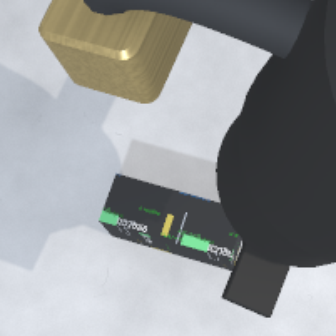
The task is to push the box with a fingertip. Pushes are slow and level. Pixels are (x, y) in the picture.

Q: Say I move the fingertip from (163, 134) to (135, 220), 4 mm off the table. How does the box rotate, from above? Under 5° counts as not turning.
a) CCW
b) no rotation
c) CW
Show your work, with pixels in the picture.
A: In the picture, it goes mostly down.
The center of mass is at (176, 223). Projected to the push's height, it's at (178, 229).
The push's line passes left of the center of mass.
Pushing down, left of the center of mass, turns it counterclockwise.
Answer: a
